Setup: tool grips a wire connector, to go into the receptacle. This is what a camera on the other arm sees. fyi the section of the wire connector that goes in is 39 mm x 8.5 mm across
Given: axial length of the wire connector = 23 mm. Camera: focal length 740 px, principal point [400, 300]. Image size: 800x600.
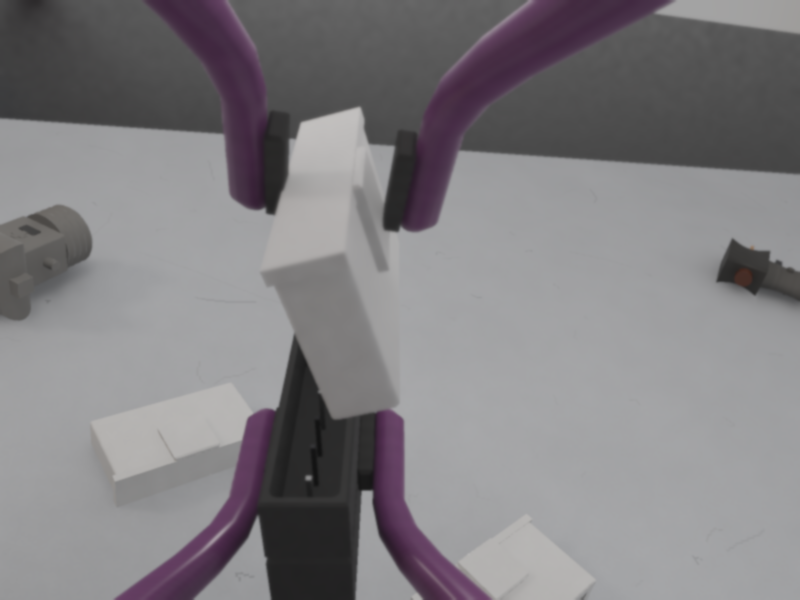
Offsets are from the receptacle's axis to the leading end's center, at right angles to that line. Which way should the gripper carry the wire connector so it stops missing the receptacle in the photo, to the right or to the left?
It should carry it to the left.
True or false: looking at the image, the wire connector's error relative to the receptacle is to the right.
True
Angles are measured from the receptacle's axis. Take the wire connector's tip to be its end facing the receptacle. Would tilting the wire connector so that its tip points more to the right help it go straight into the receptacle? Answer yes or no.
no
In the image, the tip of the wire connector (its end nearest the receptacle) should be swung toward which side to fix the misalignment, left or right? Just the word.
left
